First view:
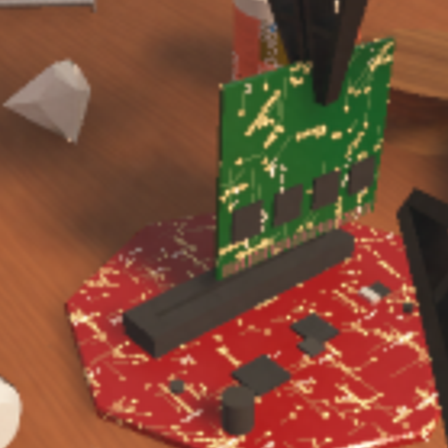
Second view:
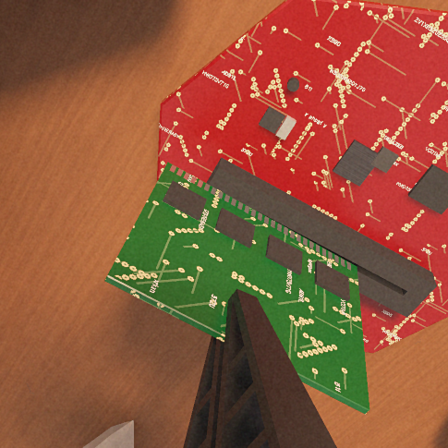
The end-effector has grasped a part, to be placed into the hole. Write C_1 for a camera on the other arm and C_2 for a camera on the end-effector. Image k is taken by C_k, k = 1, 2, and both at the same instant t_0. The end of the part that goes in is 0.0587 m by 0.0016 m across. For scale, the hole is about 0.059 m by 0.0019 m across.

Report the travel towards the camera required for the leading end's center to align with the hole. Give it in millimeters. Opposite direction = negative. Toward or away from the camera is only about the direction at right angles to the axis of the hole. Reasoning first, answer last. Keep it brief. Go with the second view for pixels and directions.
The second view: leading end at (263, 217), hole at (318, 247)
The first view: leading end at (298, 242), hole at (244, 271)
Let g be the gap along the axis, d the offset away from the second view's camera, and s the offset to the right in the second view
s ≈ -15.0 mm
In the second view it looks -8.8 mm out along the axis: 0.52 g + 0.85 d + 0.07 s = -8.8
In the first view it looks 8.4 mm out along the axis: 0.81 g + 0.18 d - 0.56 s = 8.4
Solving: g = 2.3 mm, d = -10.6 mm
Answer: -10.6

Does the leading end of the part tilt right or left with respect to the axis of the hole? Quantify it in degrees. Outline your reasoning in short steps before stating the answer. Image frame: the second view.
Leading end at (263, 217)
30 mm back along its center line: (253, 279)
If it were straight, that would be at (257, 281)
The difference has a component of 4.3 px left
At about 4.39 px/mm, that's 4.3 / 4.39 = 1.0 mm
Its back end leans asin(1.0 / 30) = 2° that way, so its leading end points right
Answer: 2° right
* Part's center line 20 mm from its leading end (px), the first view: (304, 179)
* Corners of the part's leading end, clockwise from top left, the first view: (216, 277), (367, 210), (371, 212), (220, 280)
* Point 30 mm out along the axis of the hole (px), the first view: (246, 175)
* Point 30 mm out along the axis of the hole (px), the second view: (321, 313)
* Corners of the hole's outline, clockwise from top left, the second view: (229, 196), (405, 290), (401, 294), (225, 201)
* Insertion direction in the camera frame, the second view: [0.10, -0.55, 0.83]
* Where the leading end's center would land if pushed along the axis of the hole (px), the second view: (263, 213)
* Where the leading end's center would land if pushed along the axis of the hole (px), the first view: (298, 249)

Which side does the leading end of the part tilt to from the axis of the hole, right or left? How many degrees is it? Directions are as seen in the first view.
1° left
